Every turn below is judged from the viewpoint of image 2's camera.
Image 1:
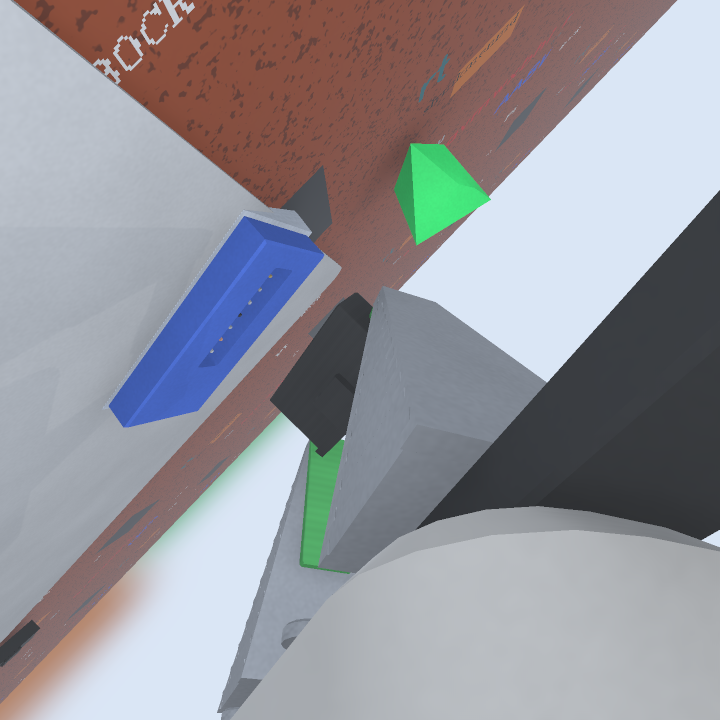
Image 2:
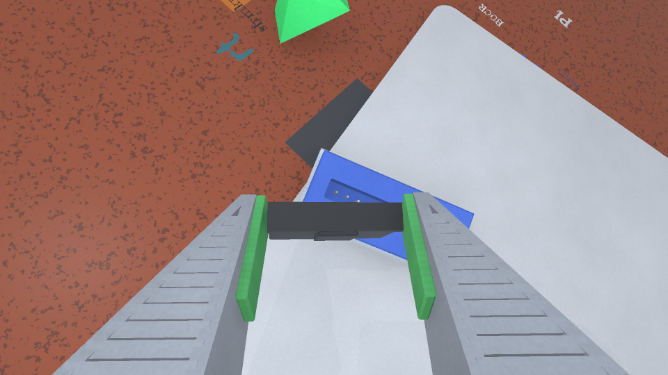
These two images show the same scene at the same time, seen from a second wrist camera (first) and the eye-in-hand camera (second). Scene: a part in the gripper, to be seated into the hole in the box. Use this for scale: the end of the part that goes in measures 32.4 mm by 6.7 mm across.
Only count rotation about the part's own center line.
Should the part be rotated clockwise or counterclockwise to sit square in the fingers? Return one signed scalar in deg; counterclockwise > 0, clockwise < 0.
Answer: -2
